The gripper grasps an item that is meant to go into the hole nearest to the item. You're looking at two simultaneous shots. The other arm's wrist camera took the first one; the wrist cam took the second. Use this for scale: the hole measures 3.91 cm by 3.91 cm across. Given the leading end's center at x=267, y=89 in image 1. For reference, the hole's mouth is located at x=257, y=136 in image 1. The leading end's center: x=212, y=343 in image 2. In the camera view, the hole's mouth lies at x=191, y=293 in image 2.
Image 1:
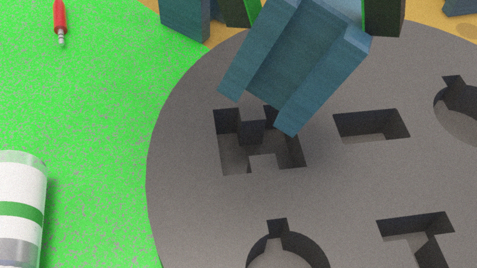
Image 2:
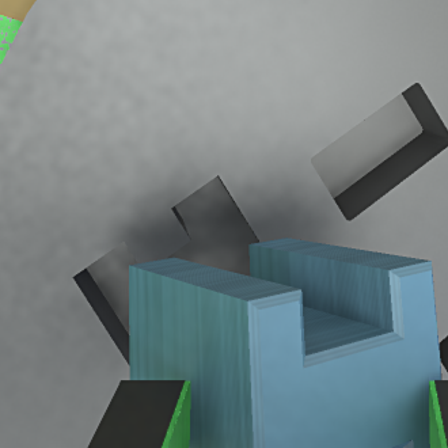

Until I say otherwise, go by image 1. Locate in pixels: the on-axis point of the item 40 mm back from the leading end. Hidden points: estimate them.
x=318, y=17

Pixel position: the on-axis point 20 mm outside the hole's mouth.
x=261, y=110

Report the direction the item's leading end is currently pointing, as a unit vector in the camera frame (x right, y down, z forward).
[-0.39, 0.55, 0.74]

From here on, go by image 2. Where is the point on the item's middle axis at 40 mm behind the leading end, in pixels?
x=323, y=389

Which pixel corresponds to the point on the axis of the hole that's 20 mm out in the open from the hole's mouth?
x=200, y=323

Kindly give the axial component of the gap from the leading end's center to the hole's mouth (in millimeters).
33.2 mm

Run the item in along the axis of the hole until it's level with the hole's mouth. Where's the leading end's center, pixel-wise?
x=195, y=290

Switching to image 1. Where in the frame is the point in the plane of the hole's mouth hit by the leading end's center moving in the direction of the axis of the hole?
x=260, y=136

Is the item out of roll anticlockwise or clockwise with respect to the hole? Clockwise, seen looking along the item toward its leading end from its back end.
Clockwise

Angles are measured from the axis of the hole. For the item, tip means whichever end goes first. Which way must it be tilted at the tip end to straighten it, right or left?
right

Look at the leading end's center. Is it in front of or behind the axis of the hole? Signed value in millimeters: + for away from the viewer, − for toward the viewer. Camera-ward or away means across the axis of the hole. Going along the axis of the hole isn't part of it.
0.3

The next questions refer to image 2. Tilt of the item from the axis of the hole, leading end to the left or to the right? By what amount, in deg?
Left, 20.1 deg

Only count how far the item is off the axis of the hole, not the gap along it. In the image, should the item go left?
Yes
